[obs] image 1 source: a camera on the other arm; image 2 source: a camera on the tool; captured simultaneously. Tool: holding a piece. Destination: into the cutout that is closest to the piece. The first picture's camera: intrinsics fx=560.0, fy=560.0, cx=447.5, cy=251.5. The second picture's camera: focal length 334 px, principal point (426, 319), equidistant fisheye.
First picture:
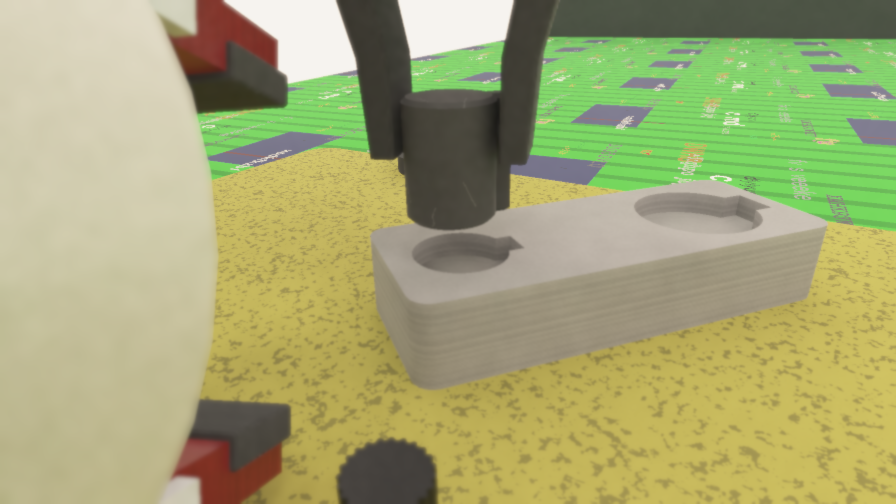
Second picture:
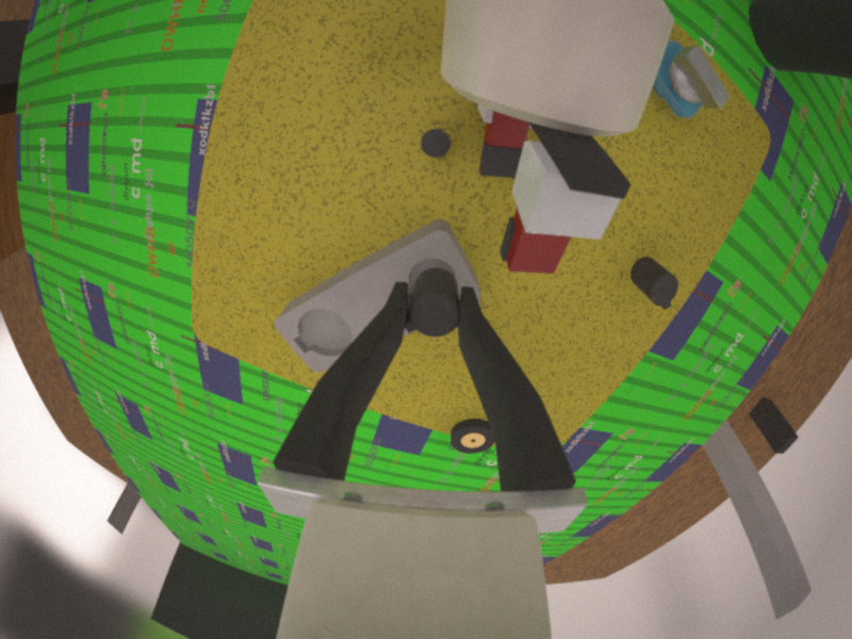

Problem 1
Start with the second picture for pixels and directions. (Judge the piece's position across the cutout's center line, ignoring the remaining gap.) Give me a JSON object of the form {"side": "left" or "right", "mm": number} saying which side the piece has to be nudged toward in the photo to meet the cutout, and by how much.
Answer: {"side": "left", "mm": 2.3}
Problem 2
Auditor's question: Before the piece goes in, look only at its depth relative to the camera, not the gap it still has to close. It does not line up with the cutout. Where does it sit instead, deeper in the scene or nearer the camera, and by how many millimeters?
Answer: Nearer the camera, 1.3 mm
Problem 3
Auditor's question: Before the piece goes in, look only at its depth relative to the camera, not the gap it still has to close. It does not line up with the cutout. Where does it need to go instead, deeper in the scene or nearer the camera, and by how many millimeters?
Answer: Deeper in the scene, 1.3 mm
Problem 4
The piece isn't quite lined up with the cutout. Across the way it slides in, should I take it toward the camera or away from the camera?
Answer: away
